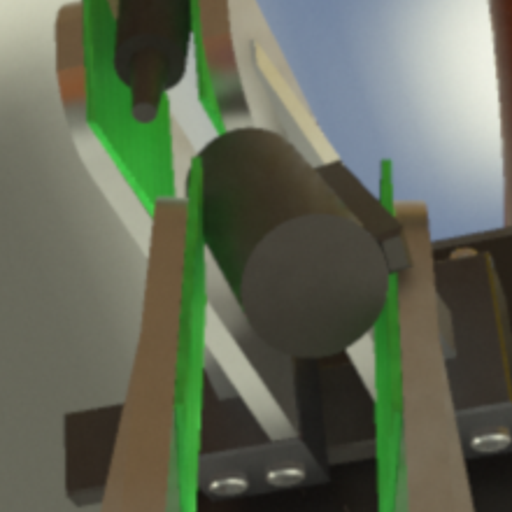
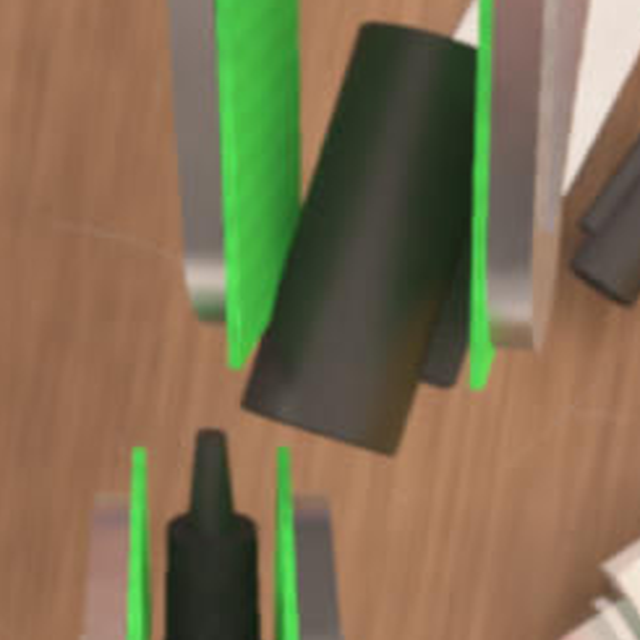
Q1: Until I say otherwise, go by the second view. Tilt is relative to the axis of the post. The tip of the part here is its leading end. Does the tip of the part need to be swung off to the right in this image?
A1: Yes.
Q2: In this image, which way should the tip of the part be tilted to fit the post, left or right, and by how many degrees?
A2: Right, 17 degrees
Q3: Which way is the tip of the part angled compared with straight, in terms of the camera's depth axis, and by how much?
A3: Toward the camera, 20°
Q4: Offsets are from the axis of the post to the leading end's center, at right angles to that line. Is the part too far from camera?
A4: No
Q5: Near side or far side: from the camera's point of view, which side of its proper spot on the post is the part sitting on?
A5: Near side
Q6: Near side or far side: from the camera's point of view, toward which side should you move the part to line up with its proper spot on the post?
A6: Far side
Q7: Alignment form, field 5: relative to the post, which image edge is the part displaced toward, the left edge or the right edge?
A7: Right edge
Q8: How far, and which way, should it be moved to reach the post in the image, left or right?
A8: 7.7 mm left
